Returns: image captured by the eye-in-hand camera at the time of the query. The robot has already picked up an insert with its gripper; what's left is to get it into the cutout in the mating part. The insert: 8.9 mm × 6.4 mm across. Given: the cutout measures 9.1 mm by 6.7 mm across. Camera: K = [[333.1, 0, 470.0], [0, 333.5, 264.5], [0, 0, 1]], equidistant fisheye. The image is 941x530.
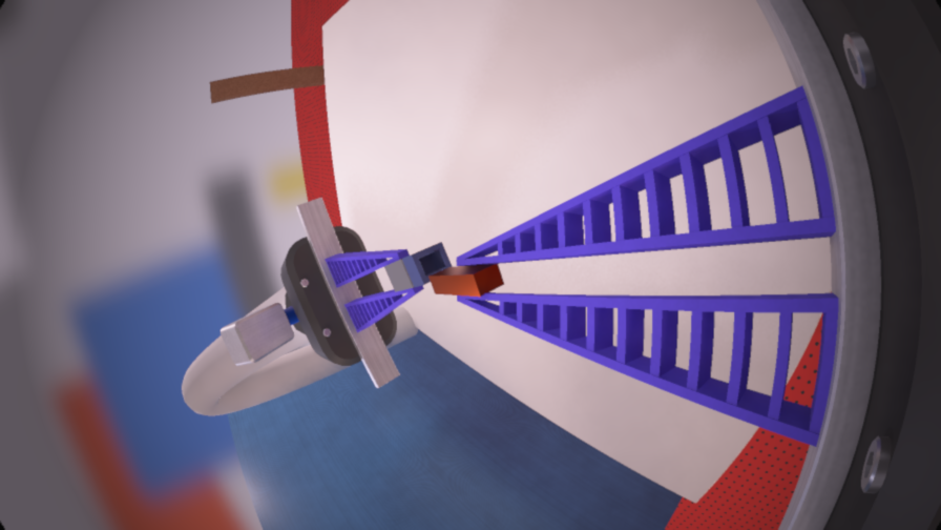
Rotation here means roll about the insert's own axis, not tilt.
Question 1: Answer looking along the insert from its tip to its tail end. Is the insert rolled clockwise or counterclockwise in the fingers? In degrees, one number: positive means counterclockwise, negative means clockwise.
-20

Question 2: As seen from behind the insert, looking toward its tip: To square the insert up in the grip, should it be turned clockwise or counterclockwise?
clockwise

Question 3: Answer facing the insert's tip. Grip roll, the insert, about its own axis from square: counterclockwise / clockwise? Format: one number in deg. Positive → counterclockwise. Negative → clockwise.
-20

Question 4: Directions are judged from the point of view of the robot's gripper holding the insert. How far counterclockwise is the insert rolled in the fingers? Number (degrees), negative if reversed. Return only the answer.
20
